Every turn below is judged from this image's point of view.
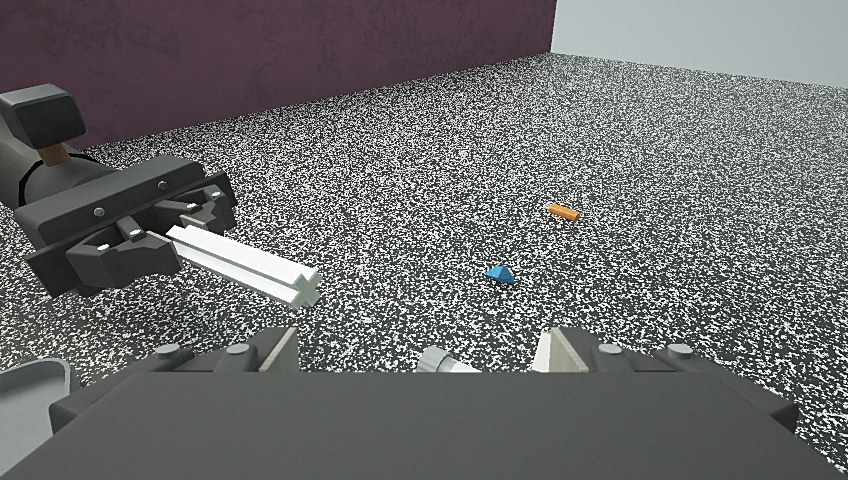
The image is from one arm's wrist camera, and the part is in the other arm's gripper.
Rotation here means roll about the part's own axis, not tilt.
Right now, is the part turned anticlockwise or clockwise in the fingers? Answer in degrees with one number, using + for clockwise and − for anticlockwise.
-19.0
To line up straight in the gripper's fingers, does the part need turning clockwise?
Yes
